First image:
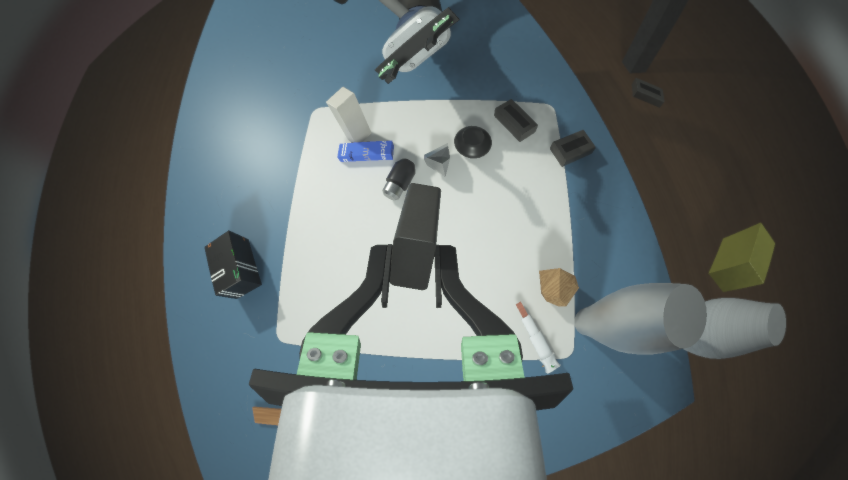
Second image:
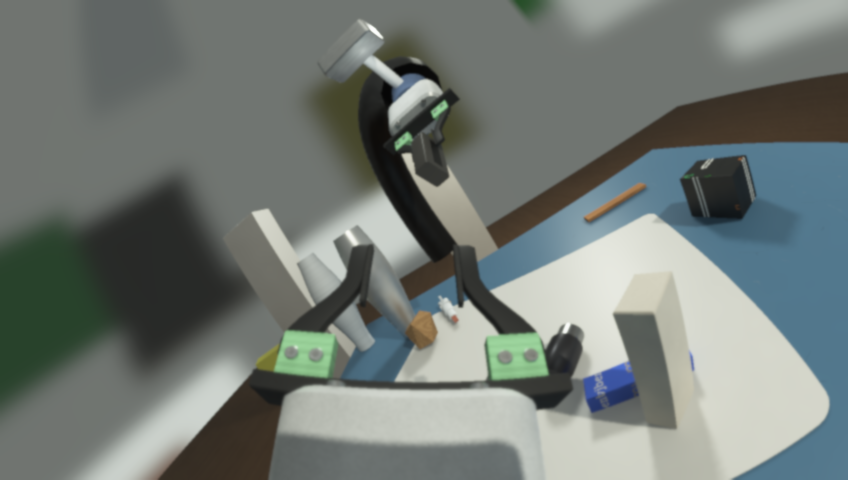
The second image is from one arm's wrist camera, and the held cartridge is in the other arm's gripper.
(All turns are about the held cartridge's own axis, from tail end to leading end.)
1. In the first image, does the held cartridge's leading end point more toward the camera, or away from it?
away
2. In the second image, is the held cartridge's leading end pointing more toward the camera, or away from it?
toward
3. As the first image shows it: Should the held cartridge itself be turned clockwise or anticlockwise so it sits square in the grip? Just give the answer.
anticlockwise
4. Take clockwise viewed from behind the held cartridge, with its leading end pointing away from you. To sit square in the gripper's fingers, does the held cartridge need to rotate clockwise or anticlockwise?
anticlockwise
